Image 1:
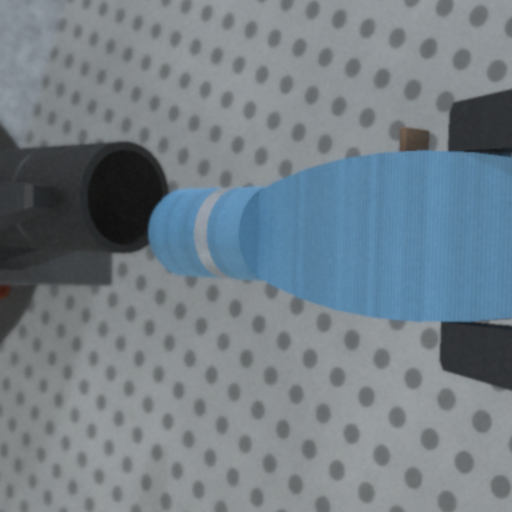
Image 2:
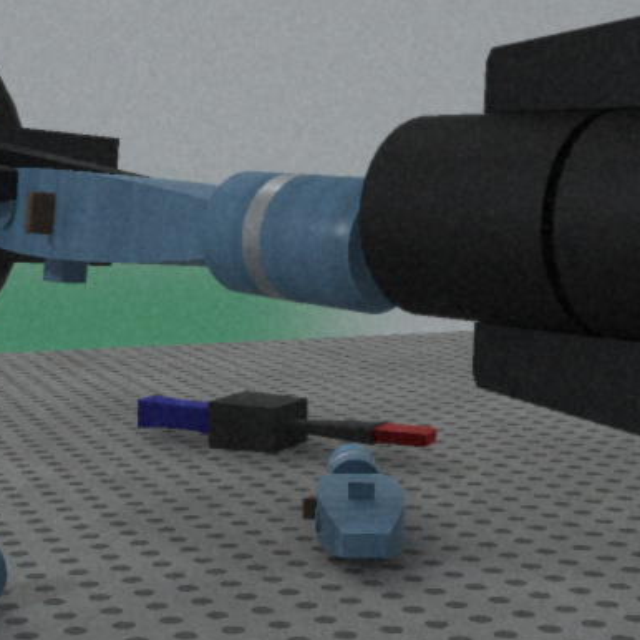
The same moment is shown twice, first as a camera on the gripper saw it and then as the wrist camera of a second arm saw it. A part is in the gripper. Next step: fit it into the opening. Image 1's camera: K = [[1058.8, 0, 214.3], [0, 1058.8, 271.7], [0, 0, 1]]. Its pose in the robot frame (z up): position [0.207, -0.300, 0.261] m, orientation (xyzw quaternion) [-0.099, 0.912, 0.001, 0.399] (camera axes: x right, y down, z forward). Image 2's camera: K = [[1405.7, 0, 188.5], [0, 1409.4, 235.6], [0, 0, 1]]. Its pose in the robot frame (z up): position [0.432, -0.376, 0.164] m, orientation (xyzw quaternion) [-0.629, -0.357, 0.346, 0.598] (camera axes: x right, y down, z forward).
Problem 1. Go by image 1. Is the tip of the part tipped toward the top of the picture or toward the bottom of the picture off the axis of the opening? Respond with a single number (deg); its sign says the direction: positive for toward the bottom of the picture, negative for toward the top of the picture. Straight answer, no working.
1

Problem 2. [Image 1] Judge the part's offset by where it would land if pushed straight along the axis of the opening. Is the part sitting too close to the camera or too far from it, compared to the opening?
Too far

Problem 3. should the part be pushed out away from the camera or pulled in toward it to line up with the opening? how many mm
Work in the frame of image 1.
pulled in toward the camera, 3 mm

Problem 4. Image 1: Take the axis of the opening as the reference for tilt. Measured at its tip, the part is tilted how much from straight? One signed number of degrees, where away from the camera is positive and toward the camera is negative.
+2°
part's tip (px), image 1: (179, 232)
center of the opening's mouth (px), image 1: (126, 197)
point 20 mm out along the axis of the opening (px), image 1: (212, 197)
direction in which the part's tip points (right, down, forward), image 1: [-0.65, -0.04, 0.76]
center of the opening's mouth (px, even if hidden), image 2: (430, 215)
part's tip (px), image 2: (391, 247)
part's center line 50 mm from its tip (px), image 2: (92, 215)
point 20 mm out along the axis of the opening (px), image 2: (278, 209)
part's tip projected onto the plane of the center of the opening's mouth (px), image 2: (466, 252)
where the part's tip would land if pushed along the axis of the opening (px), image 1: (140, 230)

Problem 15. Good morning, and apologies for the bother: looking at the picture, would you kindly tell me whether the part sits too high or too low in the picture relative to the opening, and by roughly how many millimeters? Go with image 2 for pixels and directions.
Too low, by 3 mm

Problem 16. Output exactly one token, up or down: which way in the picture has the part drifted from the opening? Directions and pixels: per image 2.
down
